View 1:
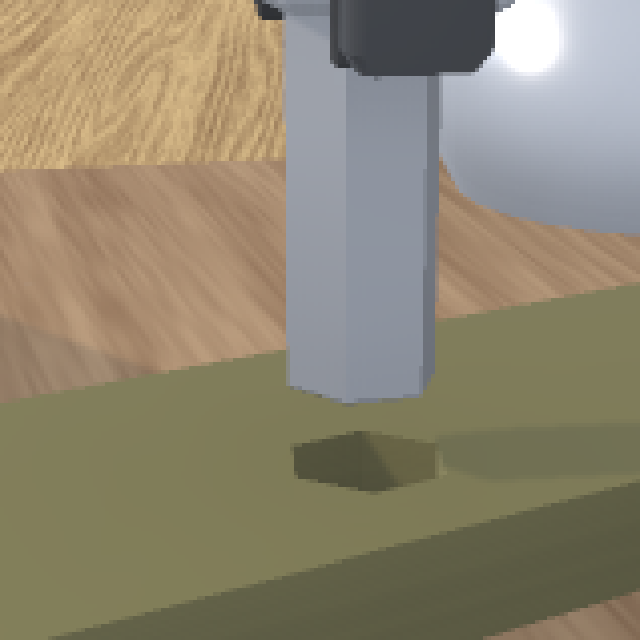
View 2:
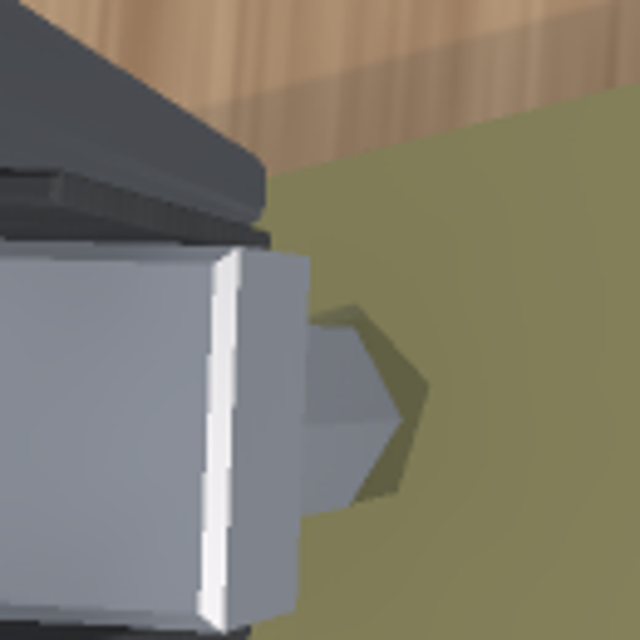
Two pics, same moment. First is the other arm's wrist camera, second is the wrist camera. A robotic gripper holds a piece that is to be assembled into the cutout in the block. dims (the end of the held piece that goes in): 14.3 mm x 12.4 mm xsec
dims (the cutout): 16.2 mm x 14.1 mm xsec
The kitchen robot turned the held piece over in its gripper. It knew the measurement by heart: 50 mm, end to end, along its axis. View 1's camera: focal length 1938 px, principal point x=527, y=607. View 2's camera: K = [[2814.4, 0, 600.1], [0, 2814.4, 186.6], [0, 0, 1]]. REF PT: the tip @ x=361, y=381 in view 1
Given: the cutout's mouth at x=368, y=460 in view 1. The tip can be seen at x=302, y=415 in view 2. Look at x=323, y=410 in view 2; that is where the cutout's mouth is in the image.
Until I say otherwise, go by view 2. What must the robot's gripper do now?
Roll the piece 15° counterclockwise, as seen from its back end. Shift the piece 1 mm left. Then push it straight in.
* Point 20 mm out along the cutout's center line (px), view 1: x=370, y=253
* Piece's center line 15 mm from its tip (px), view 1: x=362, y=221
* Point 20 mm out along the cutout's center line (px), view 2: x=244, y=407
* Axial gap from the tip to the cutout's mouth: 8 mm
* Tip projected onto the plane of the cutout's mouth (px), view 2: x=331, y=416
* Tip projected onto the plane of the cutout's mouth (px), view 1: x=361, y=459
